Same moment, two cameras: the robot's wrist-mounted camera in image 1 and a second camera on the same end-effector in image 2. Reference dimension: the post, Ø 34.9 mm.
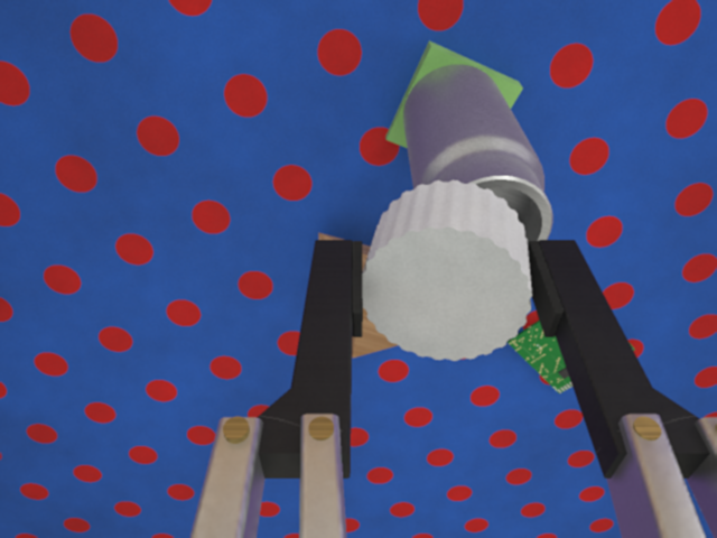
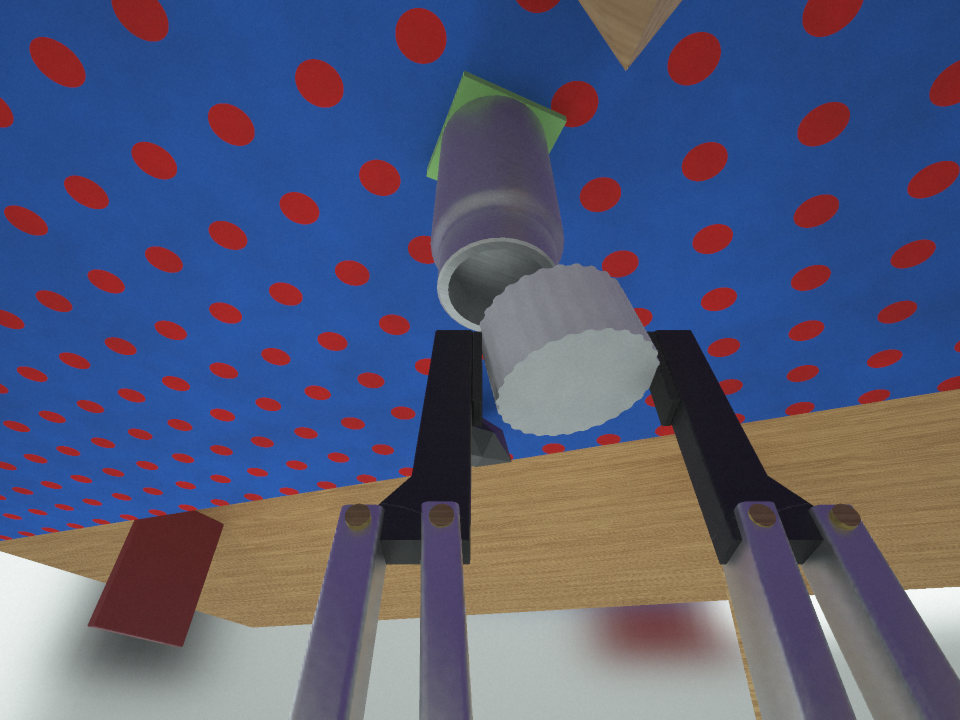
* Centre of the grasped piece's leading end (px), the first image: (448, 247)
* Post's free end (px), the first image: (492, 230)
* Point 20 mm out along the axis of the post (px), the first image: (506, 273)
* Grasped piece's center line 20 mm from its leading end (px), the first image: (443, 293)
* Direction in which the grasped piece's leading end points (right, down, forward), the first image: [0.19, -0.59, 0.79]
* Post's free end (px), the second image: (498, 291)
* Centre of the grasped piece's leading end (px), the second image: (552, 324)
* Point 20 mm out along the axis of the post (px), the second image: (500, 342)
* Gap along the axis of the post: 11.3 mm
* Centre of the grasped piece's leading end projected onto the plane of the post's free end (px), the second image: (548, 296)
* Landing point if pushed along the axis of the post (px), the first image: (443, 224)
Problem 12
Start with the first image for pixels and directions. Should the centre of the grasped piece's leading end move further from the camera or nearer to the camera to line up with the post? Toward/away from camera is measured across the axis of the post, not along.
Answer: Further
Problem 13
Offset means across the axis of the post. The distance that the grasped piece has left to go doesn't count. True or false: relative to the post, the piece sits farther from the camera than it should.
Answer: False
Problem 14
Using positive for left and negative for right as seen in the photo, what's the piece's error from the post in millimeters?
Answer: +12.7 mm
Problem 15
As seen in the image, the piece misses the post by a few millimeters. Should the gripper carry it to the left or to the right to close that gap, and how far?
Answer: To the right, 12.7 mm
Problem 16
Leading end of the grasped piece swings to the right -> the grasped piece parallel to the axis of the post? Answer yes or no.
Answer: No
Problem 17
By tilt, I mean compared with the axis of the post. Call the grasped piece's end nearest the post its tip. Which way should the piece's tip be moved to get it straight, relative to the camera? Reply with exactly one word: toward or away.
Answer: toward
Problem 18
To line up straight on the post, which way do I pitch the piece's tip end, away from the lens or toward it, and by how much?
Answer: Toward the lens, 5.2°
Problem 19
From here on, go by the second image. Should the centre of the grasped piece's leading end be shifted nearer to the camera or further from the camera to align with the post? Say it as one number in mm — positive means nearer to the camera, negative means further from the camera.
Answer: +3.7
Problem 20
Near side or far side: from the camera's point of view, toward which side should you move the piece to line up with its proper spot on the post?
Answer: Near side
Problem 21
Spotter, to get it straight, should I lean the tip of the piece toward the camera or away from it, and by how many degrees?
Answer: Away from the camera, 3.0°
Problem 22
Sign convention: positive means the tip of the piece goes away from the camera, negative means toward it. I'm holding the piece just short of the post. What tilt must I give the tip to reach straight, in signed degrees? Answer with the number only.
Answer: 3.0
